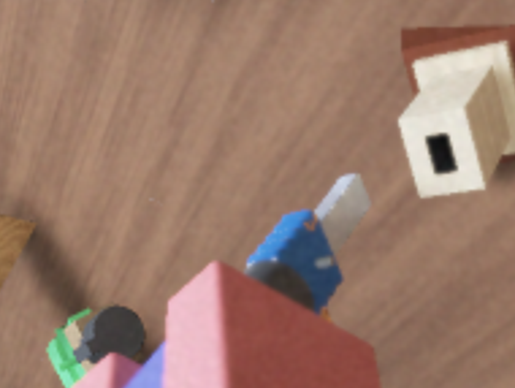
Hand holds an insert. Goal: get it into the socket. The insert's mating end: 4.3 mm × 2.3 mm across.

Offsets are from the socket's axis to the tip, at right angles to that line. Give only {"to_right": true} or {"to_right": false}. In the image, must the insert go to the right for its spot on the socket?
{"to_right": true}
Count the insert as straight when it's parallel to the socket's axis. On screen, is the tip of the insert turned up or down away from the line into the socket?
up
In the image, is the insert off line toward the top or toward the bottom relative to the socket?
Toward the bottom
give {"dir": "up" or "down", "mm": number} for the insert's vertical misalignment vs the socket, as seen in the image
{"dir": "down", "mm": 5}
